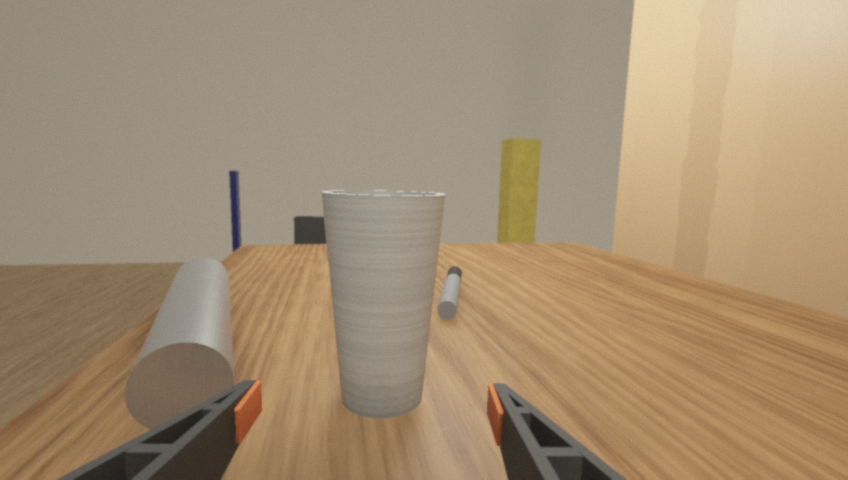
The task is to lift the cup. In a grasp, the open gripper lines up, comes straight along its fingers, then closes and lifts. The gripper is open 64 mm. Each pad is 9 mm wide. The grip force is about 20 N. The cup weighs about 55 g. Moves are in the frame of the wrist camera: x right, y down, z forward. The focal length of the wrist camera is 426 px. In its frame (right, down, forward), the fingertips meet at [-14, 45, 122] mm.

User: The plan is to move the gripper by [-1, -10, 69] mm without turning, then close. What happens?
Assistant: The fingers miss it, and close on air.
